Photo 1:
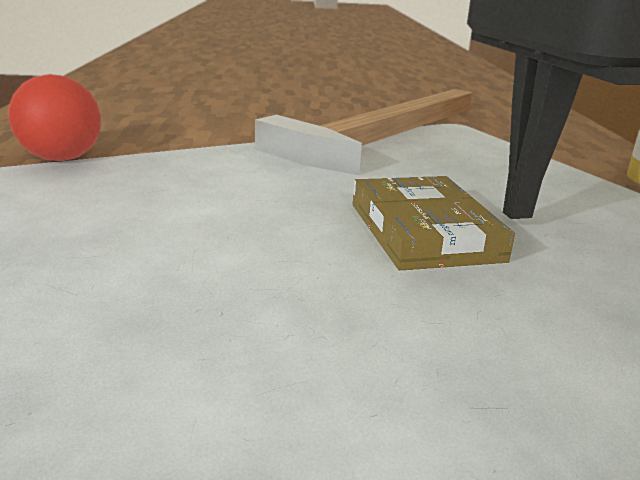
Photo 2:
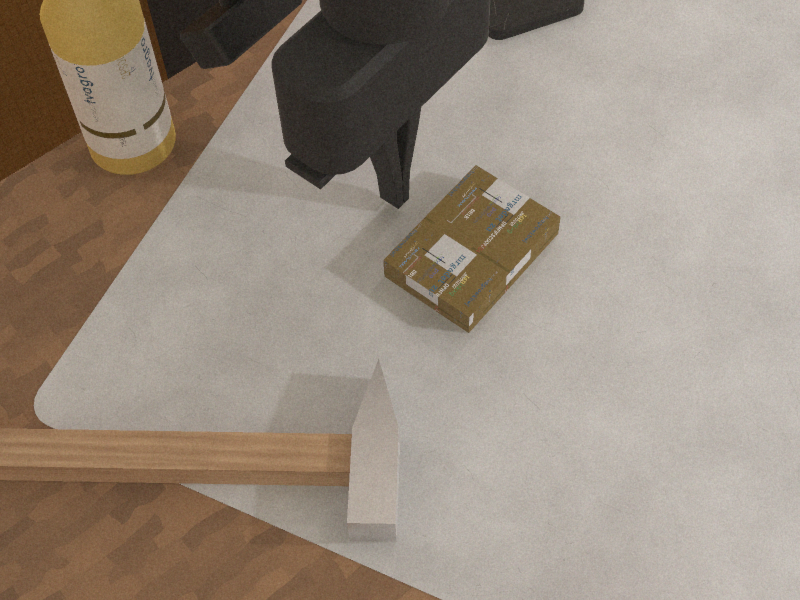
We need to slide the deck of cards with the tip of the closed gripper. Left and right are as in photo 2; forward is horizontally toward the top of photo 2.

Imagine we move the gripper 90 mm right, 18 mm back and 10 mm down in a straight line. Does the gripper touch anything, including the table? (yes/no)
yes
